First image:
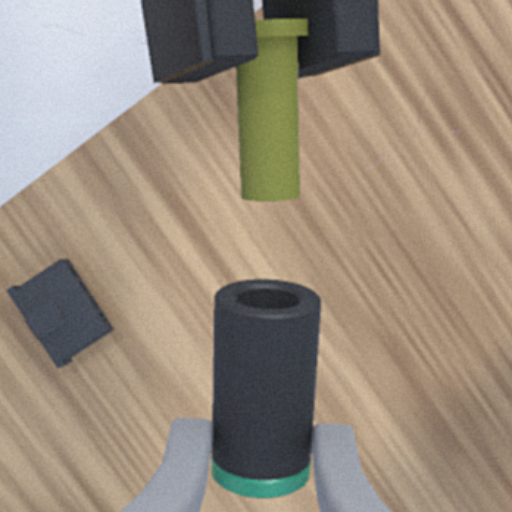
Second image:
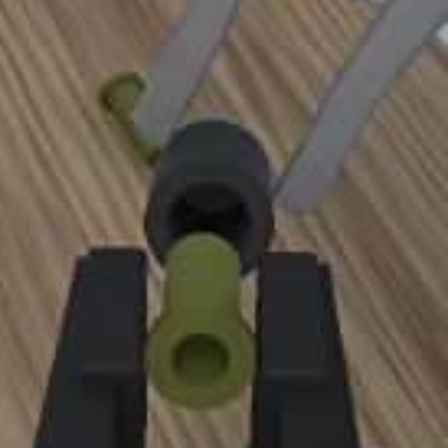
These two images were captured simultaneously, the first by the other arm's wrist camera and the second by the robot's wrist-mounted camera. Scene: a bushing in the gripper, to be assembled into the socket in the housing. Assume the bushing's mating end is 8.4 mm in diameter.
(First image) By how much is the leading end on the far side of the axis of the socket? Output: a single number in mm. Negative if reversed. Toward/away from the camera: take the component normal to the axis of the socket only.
+1.4

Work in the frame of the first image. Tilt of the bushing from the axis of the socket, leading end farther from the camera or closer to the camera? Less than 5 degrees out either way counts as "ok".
Closer

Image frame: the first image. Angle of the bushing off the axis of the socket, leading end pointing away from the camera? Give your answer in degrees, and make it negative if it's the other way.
-6.5

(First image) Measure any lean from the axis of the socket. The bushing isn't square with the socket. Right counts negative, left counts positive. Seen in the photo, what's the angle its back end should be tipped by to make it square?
-4.1°

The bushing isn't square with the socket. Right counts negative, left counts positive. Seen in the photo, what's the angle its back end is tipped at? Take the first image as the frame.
4.1°
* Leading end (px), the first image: (270, 196)
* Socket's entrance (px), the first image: (268, 296)
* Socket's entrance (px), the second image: (209, 225)
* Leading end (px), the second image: (202, 267)
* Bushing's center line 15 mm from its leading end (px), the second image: (201, 324)
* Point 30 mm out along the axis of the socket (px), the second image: (203, 296)
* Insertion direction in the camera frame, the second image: [0.03, -0.22, 0.98]
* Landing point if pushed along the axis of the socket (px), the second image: (205, 235)
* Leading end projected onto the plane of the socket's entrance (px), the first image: (266, 292)

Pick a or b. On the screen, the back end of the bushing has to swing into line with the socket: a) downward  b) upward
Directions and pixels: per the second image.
b
